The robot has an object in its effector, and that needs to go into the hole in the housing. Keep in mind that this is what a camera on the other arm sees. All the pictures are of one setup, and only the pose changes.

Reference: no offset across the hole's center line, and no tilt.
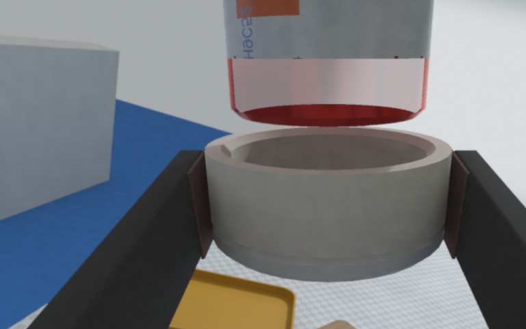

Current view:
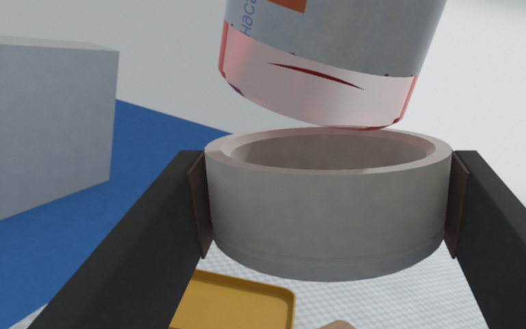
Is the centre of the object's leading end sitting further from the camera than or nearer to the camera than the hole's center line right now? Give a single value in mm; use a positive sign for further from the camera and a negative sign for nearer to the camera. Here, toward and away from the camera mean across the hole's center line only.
+3.6
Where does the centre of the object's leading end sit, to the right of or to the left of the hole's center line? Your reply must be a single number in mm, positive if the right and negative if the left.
-3.9
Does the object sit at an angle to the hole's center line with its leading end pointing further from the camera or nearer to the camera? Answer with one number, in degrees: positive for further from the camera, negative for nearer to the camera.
+12
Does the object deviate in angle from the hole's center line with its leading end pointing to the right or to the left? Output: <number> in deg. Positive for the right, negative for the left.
-15
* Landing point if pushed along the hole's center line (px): (313, 140)
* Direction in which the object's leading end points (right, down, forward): [-0.26, 0.83, 0.50]

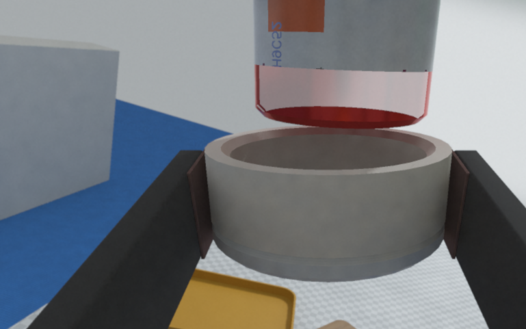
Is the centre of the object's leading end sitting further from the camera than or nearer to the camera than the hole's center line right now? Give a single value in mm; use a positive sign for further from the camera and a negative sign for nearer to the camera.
+13.7
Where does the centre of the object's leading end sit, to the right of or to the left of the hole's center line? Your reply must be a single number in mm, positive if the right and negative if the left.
+3.4
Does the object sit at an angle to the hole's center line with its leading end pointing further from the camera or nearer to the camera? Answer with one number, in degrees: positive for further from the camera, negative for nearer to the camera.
0
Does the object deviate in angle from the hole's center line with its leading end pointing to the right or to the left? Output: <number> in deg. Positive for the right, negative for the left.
-2
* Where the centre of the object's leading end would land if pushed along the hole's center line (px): (340, 134)
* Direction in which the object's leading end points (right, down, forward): [-0.04, 0.94, 0.33]

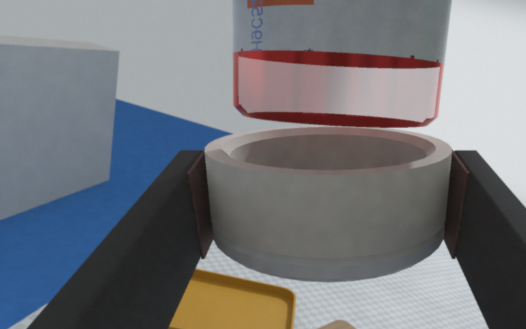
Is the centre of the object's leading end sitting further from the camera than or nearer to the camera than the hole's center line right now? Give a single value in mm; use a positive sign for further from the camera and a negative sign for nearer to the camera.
-5.5
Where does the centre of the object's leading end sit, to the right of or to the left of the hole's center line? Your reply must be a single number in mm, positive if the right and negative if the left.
+1.7
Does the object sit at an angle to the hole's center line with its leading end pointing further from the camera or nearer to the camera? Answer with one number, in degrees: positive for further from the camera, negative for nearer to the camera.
-4
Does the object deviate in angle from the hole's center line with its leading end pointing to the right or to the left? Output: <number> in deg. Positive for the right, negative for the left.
-3
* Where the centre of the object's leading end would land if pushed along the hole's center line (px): (334, 147)
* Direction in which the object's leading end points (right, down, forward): [-0.05, 0.96, 0.26]

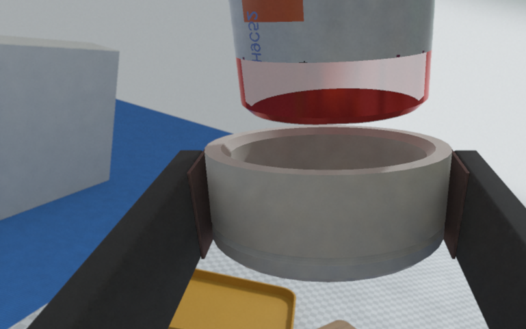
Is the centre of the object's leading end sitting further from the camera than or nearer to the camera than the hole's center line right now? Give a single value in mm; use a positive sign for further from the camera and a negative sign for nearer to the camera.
+5.1
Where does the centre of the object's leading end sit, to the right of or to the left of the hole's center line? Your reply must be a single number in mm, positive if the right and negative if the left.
+1.6
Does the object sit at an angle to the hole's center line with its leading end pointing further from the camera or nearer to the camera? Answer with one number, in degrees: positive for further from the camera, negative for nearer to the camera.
+6
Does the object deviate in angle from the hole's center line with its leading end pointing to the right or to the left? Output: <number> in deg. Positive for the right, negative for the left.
+2
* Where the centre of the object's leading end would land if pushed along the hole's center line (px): (334, 139)
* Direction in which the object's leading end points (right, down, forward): [0.04, 0.90, 0.43]

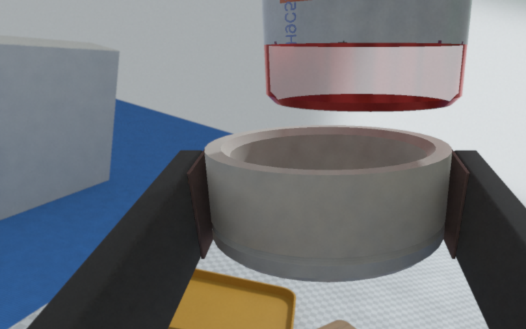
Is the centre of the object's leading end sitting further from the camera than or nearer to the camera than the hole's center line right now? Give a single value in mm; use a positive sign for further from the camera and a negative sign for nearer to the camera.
+1.4
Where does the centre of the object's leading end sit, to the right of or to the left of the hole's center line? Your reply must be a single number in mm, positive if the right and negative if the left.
+8.6
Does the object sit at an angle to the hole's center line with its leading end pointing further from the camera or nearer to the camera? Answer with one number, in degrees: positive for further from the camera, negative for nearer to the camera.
0
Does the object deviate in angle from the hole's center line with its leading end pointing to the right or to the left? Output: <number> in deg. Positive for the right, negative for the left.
0
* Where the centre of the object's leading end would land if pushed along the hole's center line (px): (361, 142)
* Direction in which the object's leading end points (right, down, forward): [0.00, 0.94, 0.33]

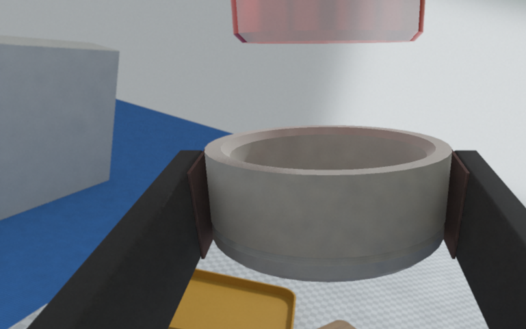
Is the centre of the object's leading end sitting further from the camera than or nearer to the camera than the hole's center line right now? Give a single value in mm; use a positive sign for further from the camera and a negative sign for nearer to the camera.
+9.0
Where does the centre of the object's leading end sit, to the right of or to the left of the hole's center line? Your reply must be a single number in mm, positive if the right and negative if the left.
0.0
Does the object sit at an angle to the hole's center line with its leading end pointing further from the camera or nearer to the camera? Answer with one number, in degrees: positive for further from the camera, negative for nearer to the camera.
+1
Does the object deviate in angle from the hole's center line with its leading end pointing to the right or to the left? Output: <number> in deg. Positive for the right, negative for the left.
0
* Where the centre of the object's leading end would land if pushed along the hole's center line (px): (328, 137)
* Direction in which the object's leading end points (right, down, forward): [0.01, 0.94, 0.34]

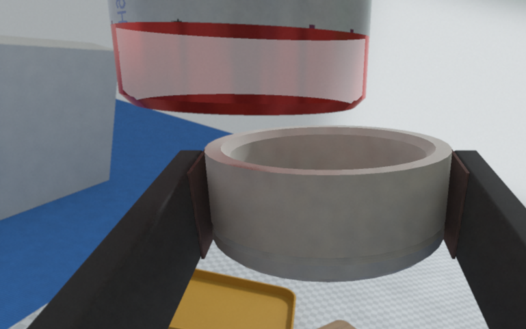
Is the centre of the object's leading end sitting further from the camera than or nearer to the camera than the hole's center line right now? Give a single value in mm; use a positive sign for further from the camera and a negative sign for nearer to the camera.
-18.2
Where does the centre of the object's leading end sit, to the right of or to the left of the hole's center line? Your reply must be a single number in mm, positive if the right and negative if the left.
-17.8
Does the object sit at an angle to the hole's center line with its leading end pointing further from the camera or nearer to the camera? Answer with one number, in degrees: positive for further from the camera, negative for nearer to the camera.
-1
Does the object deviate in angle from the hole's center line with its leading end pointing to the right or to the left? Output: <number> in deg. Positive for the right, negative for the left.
-2
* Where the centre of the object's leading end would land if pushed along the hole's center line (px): (252, 161)
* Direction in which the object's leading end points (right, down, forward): [-0.03, 0.95, 0.32]
